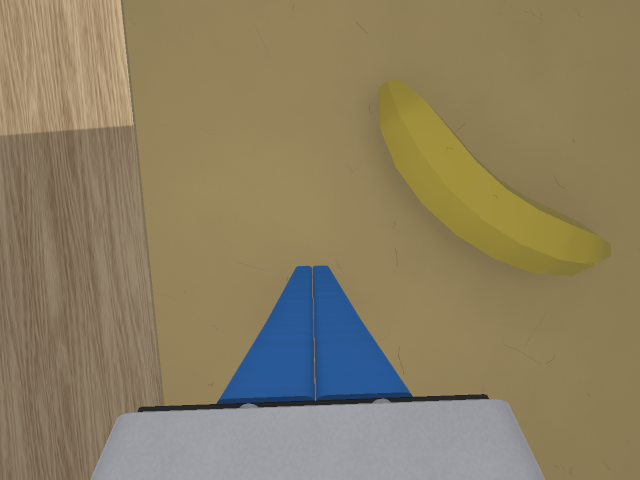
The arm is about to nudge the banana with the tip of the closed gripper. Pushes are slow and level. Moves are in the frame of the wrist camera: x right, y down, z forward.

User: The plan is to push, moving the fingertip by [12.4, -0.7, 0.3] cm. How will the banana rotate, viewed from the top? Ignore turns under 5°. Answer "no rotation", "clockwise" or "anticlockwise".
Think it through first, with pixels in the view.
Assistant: The push goes from [312, 272] to [599, 256].
In the view, it goes mostly right.
The center of mass is at [483, 197].
The push's line passes below the center of mass.
Pushing right, below the center of mass, turns it counterclockwise.
Answer: anticlockwise

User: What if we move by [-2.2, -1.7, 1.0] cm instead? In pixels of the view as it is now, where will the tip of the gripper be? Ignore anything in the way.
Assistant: [263, 232]

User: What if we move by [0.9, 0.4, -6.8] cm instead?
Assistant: [348, 320]
